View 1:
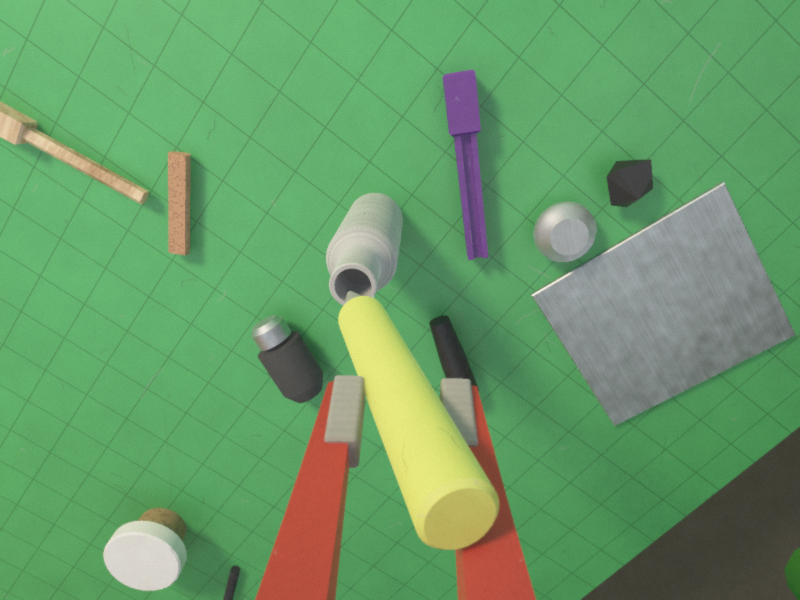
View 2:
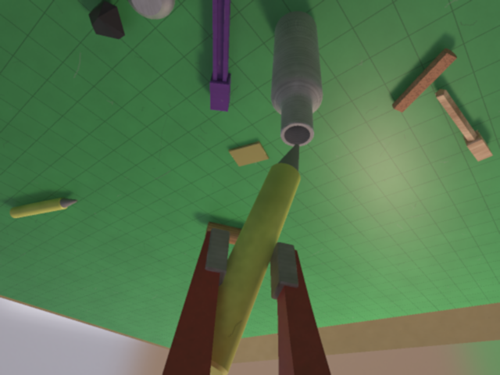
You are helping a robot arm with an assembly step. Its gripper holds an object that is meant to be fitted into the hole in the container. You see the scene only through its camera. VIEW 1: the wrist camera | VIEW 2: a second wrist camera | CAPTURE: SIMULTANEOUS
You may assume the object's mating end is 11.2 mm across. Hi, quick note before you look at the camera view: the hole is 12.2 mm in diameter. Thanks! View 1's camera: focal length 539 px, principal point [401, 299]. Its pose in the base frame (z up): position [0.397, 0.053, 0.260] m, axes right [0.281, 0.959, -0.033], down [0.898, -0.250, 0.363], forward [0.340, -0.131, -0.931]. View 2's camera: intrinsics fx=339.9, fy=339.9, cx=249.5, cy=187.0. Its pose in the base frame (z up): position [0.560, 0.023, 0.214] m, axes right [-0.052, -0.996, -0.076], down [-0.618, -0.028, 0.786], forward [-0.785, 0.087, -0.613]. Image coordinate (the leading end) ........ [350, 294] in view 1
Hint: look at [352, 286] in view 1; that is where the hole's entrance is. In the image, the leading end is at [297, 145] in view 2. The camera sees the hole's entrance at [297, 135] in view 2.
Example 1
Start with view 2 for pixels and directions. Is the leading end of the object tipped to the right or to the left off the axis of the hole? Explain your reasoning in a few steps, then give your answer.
Leading end at [297, 145]
50 mm back along its center line: [261, 231]
If it were straight, that would be at [298, 243]
The difference has a component of 36.6 px to the left
At about 2.75 px/mm, that's 36.6 / 2.75 = 13.3 mm
Its rear end leans asin(13.3 / 50) = 15° that way, so its leading end points to the right
=> right
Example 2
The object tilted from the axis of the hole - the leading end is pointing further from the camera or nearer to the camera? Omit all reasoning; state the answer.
further
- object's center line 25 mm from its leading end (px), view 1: [365, 325]
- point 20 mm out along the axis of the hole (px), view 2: [297, 167]
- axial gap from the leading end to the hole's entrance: 7.1 mm
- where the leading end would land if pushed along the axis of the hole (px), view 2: [296, 135]
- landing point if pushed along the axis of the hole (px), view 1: [353, 286]
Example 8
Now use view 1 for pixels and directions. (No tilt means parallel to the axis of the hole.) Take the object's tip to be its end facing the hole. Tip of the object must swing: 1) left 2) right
2
